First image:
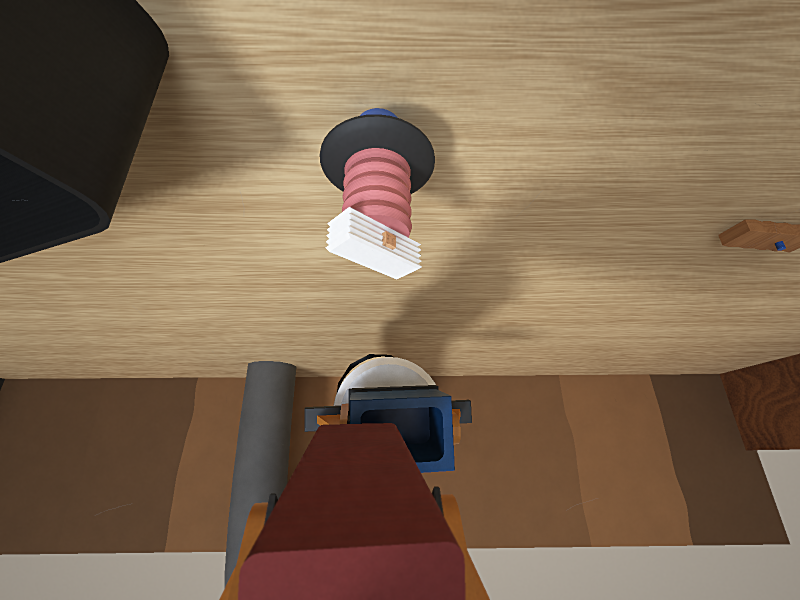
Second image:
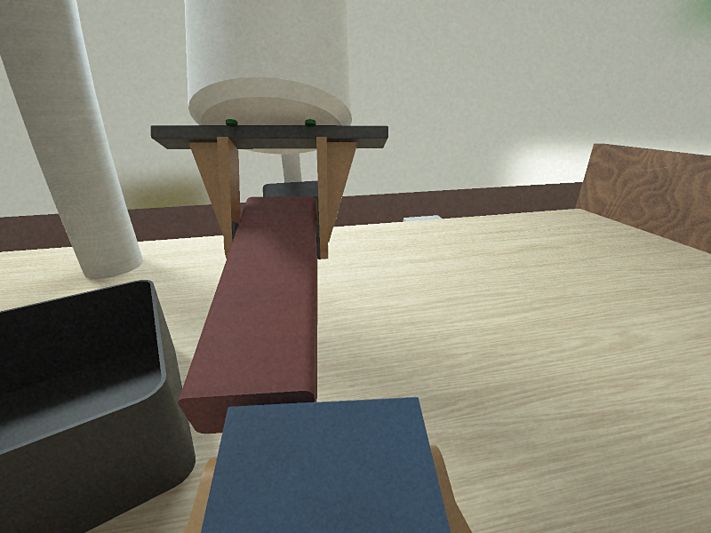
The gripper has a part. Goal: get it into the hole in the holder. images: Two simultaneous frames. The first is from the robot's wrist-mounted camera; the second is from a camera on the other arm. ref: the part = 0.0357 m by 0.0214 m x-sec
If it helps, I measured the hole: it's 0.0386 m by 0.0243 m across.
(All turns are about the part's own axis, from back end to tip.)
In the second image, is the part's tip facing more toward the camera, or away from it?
toward
